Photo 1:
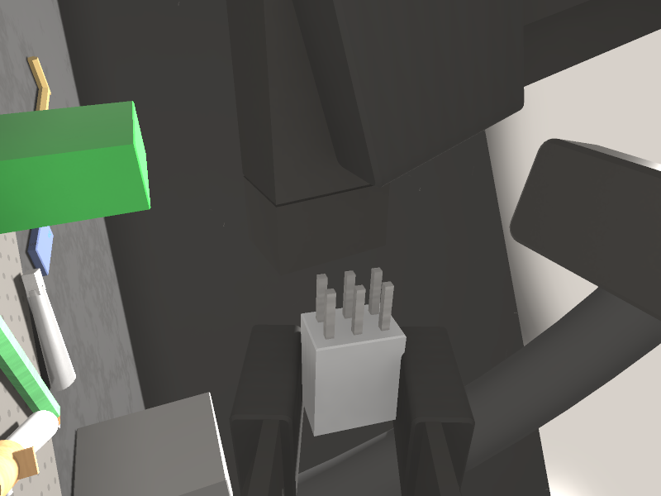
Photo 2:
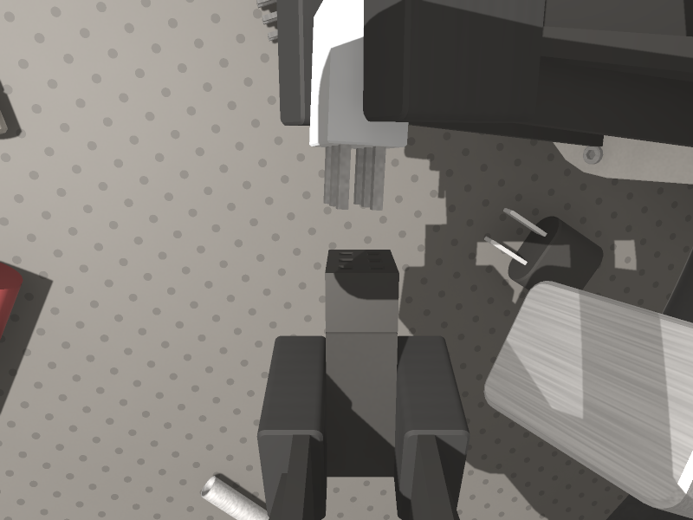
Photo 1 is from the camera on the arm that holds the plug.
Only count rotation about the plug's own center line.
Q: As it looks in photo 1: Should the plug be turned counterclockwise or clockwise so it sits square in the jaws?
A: clockwise
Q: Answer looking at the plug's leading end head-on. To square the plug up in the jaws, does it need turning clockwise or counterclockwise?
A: clockwise
